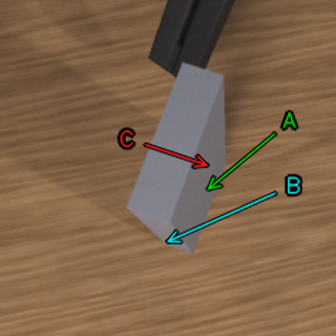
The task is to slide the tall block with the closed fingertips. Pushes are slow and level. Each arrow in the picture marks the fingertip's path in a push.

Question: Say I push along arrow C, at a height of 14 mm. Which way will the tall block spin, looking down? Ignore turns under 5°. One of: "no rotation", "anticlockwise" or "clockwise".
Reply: clockwise
